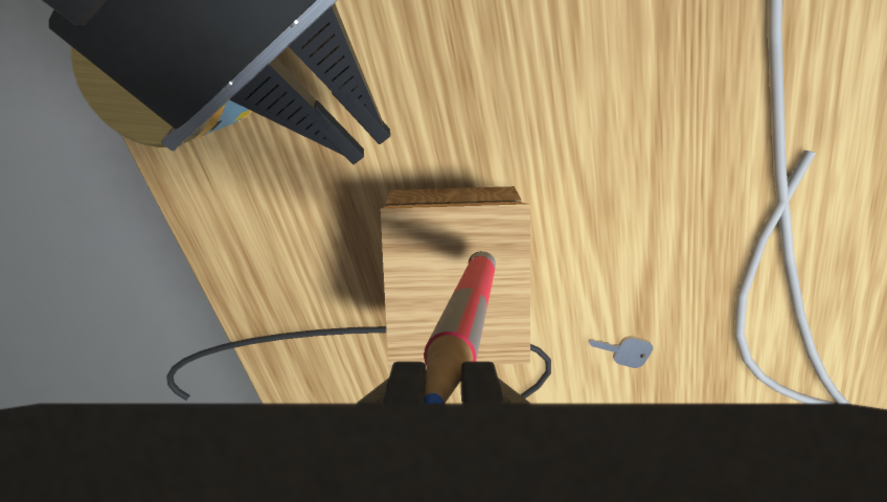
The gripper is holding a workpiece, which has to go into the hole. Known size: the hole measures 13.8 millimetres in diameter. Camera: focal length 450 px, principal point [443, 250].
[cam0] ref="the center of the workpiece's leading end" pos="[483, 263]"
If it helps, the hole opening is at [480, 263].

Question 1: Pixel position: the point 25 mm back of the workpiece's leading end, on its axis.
[479, 274]

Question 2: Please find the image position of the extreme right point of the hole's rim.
[493, 263]

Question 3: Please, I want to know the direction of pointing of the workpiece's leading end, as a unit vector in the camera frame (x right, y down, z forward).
[0.15, -0.16, 0.97]

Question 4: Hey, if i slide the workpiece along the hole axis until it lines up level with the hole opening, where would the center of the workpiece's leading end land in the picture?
[480, 258]

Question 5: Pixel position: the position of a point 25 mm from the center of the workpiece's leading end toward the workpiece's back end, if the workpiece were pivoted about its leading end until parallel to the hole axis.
[487, 274]

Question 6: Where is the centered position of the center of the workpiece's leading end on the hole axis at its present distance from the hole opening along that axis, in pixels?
[483, 270]

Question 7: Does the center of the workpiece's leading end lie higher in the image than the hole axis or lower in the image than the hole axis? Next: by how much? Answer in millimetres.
3 mm higher

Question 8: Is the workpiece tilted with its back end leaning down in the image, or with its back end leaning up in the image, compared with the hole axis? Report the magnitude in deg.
1° down
